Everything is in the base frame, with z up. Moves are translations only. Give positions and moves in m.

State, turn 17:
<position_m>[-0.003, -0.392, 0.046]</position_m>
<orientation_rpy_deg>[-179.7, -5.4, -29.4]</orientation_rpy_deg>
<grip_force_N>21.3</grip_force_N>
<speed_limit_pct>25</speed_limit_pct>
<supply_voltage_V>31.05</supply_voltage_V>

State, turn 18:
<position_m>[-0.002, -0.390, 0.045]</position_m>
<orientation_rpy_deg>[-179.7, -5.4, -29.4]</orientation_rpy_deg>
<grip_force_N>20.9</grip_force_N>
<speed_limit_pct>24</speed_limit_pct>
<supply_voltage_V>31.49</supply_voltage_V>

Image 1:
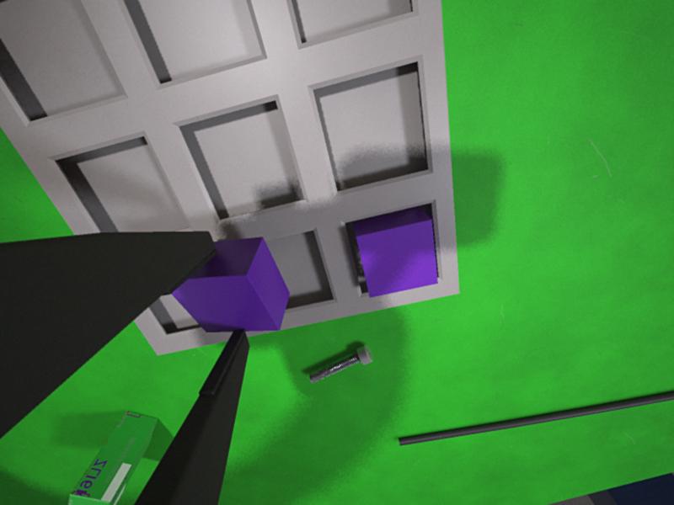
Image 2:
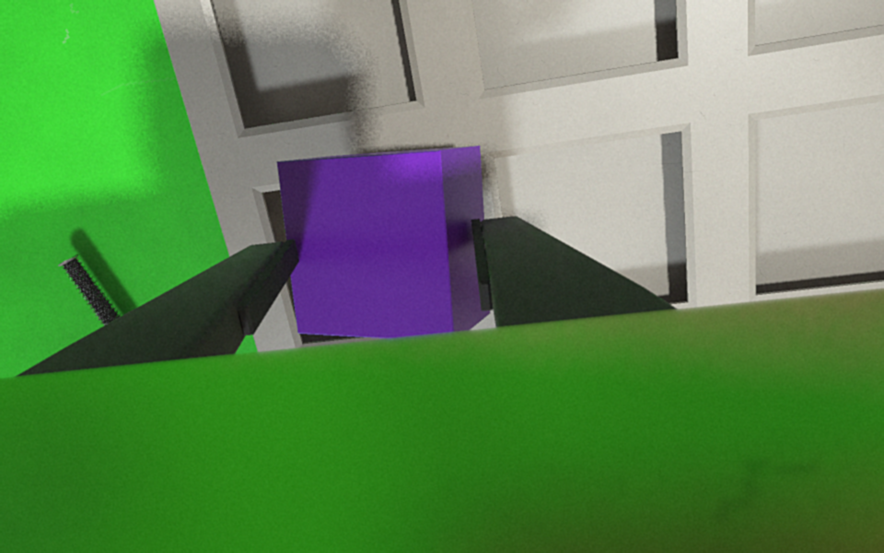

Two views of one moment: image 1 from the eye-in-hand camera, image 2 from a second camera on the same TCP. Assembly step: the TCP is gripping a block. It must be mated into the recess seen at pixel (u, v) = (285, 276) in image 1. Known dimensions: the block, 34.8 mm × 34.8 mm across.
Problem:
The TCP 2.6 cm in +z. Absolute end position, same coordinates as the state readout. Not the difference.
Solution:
[-0.002, -0.390, 0.071]
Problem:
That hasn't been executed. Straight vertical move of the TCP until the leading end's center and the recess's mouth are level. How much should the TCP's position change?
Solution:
[0.000, 0.000, -0.019]
